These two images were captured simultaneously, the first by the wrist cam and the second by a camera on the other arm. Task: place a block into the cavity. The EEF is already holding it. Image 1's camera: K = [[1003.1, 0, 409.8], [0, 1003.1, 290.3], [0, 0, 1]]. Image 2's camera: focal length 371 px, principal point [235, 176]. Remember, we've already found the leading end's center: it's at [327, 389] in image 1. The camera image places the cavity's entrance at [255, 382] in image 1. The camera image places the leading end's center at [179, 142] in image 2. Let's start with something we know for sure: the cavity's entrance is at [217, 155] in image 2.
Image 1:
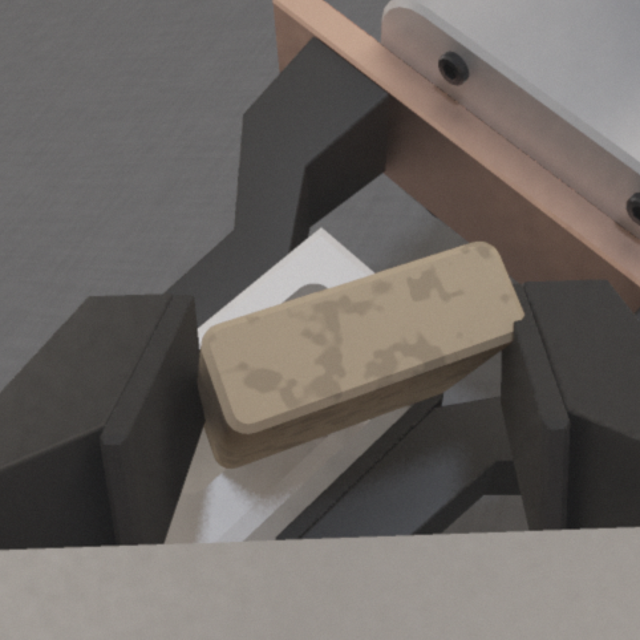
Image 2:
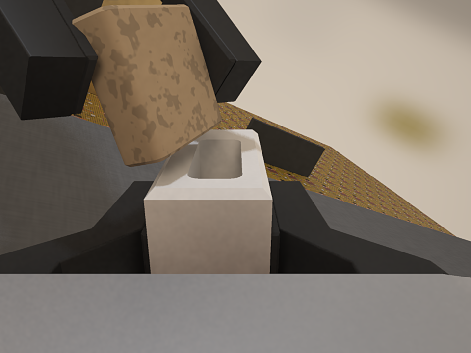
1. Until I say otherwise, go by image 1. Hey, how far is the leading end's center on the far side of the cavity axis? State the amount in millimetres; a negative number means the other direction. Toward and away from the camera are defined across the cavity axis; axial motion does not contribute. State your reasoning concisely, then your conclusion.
Image 1: leading end at [327, 389], cavity at [255, 382]
Image 2: leading end at [179, 142], cavity at [217, 155]
Let g be the gap along the axis, d the offset away from image 1's camera, and s the offset to the right in image 1
s ≈ 8.0 mm
In image 1 it looks -2.5 mm out along the axis: 0.42 g + 0.91 d - 0.07 s = -2.5
In image 2 it looks 3.1 mm out along the axis: 0.95 g - 0.19 d - 0.23 s = 3.1
Solving: g = 4.4 mm, d = -4.1 mm
Final answer: -4.1
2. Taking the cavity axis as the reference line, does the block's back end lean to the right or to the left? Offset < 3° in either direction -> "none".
right
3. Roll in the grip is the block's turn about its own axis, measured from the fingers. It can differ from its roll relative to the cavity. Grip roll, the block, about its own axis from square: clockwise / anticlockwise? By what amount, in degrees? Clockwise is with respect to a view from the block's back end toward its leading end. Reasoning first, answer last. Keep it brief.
Across its leading end, its midline runs from [314, 354] to [340, 424]
Square in the fingers, that would run from [326, 352] to [327, 426]
So it's rolled about 20° anticlockwise
Final answer: 20° anticlockwise
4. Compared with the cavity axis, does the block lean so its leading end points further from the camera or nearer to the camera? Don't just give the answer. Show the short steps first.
Leading end at [327, 389]
20 mm back along its center line: [357, 349]
If it were straight, that would be at [322, 304]
The difference has a component of 45.9 px nearer to the camera
At about 9.42 px/mm, that's 45.9 / 9.42 = 4.9 mm
Its back end leans asin(4.9 / 20) = 14° that way, so its leading end points further from the camera
Final answer: further
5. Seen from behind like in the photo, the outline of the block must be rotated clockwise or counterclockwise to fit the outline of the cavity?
counterclockwise
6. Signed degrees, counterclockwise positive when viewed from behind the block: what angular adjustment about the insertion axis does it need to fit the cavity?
+23
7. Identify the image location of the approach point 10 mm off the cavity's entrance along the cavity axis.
[247, 344]
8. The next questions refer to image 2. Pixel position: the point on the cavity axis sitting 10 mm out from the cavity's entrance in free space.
[217, 113]
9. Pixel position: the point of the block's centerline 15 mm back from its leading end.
[156, 74]
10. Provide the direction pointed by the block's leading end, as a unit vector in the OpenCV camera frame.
[0.27, 0.91, 0.30]
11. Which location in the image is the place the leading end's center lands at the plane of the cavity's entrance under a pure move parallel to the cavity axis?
[180, 161]
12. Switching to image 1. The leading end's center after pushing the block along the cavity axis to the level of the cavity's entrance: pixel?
[327, 404]
